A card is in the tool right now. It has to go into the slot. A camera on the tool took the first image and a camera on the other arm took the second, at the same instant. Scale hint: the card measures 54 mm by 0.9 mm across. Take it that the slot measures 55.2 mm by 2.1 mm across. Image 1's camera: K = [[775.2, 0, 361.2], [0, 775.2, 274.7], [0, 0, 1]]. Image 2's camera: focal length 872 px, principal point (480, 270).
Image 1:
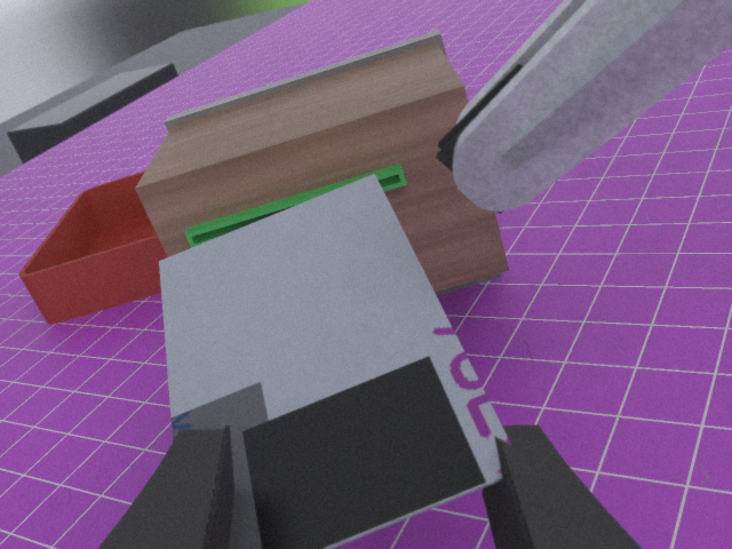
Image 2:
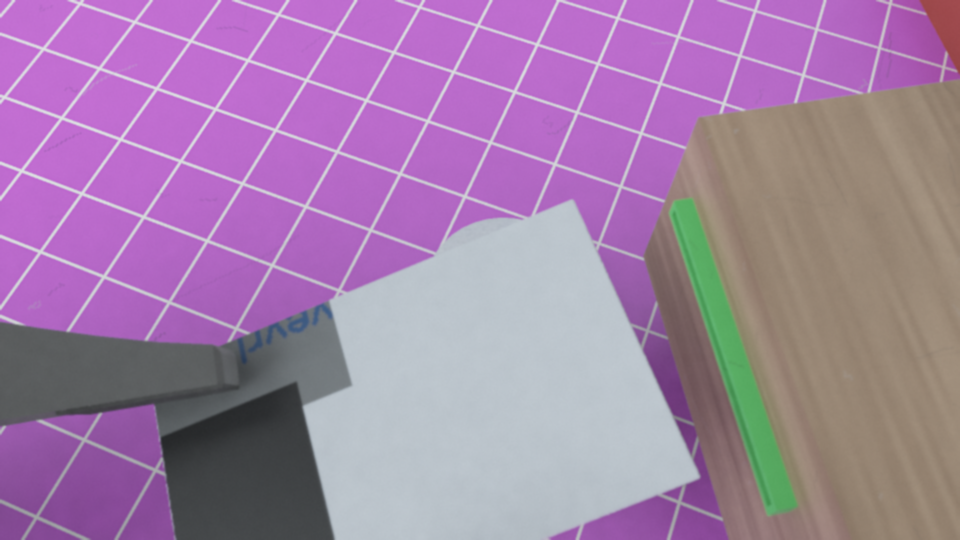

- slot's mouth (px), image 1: (294, 209)
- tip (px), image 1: (267, 218)
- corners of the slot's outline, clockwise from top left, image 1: (192, 236), (397, 174), (399, 182), (195, 243)
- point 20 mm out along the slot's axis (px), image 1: (291, 243)
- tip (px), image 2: (631, 326)
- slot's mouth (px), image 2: (717, 347)
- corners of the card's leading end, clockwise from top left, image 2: (576, 204), (696, 468), (696, 469), (576, 207)
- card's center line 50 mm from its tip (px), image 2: (360, 436)
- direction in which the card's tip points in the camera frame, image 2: [0.92, -0.38, -0.06]
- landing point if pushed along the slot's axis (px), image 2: (719, 312)
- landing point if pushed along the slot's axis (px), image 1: (271, 193)

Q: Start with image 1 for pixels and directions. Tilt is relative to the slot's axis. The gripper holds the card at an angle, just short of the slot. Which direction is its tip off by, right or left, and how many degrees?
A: Left, 13.5 degrees

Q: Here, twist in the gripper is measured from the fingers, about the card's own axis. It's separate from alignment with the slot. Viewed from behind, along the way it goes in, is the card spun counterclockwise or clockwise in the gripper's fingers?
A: counterclockwise

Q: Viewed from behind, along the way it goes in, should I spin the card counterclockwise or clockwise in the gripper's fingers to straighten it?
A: clockwise

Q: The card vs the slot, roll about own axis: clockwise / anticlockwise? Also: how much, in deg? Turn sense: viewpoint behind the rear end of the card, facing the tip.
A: anticlockwise, 1.7°

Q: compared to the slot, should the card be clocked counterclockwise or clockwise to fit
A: clockwise

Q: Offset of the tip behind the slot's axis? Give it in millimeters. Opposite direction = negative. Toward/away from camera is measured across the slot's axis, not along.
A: -3

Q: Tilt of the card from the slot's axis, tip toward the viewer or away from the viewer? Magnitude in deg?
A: toward, 8.9°

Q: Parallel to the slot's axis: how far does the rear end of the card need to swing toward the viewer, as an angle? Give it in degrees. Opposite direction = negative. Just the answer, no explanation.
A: 8.9
